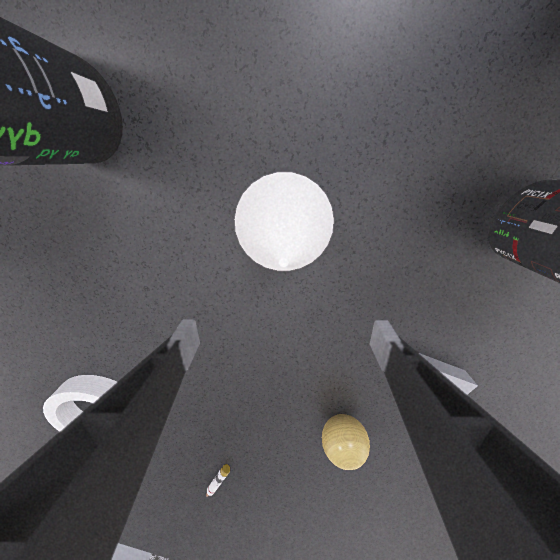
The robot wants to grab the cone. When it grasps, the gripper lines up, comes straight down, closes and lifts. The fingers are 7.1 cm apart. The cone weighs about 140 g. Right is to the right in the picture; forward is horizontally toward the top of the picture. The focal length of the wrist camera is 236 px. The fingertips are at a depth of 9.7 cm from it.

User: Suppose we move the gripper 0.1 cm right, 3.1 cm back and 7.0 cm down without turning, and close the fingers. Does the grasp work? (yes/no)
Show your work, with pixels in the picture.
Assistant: Open fingertips: (237, 303) and (334, 303)
Their height above the table: 5.3 cm
Way in: clear.
Between the pads: nothing. They close 2.4 cm to the side of it.
Answer: no

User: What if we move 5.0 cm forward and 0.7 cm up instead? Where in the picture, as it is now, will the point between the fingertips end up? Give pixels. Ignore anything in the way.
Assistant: (285, 209)

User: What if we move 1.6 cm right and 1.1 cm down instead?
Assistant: (319, 316)

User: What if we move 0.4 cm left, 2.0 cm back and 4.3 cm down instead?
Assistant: (278, 311)

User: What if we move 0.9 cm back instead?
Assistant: (284, 347)

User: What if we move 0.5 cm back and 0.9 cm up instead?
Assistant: (284, 358)
